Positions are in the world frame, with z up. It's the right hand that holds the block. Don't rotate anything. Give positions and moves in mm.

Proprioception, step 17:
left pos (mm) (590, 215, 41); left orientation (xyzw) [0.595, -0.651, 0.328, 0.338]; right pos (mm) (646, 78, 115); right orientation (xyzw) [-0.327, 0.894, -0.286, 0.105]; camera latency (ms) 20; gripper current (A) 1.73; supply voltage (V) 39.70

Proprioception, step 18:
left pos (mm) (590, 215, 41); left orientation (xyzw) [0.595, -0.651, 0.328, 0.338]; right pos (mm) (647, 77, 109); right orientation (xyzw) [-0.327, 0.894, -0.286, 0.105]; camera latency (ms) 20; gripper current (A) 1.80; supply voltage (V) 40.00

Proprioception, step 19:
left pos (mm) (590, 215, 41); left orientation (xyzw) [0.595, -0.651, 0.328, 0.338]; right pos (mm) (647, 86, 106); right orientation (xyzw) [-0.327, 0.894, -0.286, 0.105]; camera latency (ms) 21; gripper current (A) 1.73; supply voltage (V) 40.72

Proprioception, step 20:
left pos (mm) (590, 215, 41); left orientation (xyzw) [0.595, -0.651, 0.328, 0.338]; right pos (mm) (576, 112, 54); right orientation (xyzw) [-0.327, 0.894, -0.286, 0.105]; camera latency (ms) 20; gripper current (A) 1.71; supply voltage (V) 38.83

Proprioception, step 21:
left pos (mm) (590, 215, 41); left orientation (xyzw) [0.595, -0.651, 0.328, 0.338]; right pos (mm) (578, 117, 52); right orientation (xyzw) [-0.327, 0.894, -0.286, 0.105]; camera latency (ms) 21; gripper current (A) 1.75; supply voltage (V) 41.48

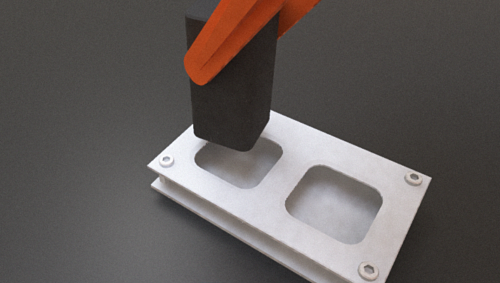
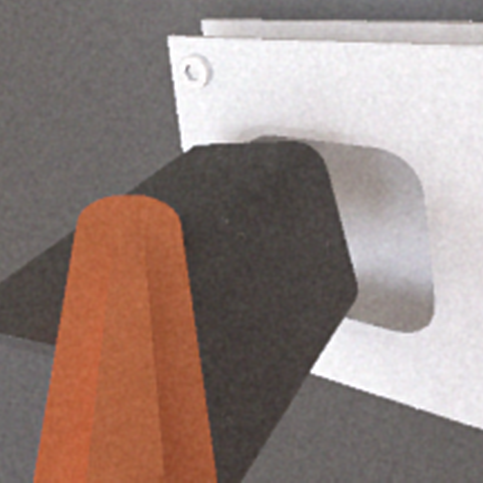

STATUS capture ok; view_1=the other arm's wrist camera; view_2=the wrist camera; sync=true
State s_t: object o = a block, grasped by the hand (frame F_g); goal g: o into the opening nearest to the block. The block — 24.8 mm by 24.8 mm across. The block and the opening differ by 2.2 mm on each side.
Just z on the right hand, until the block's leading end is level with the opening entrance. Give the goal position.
(578, 117, 44)

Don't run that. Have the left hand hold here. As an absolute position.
(590, 215, 41)

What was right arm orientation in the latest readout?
[-0.327, 0.894, -0.286, 0.105]
